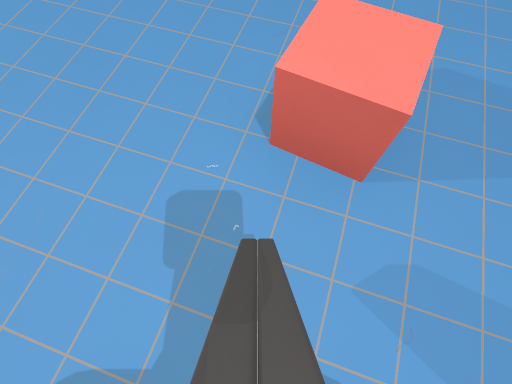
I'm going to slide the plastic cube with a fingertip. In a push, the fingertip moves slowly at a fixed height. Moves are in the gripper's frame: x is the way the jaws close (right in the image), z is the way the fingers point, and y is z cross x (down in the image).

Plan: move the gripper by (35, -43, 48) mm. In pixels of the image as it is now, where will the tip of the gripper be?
(336, 109)

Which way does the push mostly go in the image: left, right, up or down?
up

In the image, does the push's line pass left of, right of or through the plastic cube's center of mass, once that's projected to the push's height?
Through it

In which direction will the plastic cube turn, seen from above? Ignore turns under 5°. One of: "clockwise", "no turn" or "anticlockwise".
no turn

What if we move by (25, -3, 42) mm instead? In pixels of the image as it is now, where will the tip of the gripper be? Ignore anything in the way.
(309, 197)

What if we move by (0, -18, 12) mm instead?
(257, 195)

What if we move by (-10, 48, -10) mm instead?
(230, 377)

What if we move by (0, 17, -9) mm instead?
(257, 315)

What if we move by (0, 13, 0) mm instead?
(257, 287)
